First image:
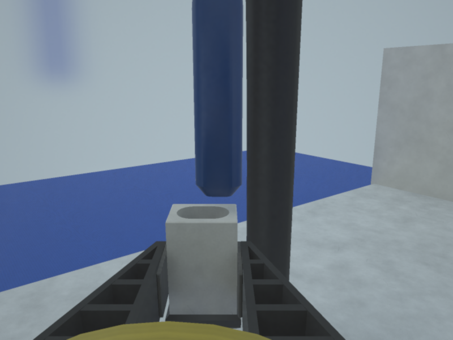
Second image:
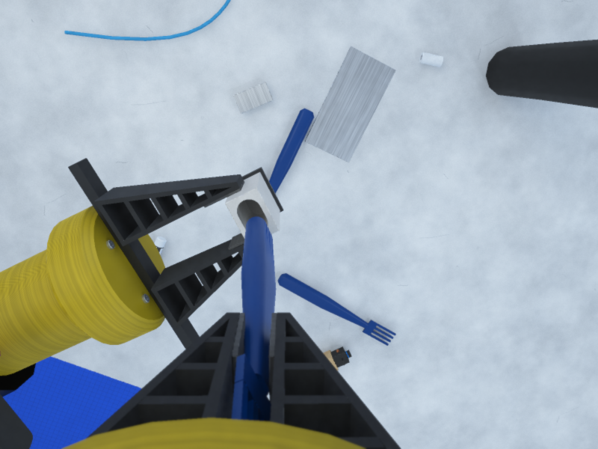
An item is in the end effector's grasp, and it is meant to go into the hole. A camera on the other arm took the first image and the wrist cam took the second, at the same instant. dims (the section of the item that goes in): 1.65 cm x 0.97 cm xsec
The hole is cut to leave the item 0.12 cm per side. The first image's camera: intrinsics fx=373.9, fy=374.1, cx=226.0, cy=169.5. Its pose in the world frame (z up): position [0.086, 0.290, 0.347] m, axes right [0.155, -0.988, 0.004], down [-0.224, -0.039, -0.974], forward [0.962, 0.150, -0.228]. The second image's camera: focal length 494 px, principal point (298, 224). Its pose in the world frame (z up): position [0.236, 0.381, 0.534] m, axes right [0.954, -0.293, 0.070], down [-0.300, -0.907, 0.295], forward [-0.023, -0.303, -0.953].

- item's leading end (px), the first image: (218, 194)
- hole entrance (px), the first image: (203, 212)
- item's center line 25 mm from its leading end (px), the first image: (218, 124)
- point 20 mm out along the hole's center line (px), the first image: (202, 158)
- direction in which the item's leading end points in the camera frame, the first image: [0.00, 0.97, 0.22]
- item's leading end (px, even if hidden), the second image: (259, 230)
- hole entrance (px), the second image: (252, 217)
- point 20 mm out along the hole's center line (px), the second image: (250, 230)
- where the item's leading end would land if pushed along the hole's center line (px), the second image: (259, 226)
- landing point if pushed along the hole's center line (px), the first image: (218, 211)

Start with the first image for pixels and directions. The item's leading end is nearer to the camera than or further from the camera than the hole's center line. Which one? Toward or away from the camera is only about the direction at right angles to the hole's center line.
further

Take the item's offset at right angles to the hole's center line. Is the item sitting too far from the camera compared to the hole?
Yes

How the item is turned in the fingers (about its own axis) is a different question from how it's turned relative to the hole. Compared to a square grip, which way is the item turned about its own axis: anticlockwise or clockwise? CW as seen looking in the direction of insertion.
anticlockwise

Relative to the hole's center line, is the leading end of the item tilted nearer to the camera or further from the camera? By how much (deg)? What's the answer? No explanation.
nearer, 2°

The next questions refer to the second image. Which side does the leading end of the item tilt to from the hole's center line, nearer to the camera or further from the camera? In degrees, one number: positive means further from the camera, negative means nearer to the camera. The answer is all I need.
+2

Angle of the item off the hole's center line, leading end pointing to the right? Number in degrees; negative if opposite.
-2

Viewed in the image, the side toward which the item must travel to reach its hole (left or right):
Left

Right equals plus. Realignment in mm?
-4.2 mm
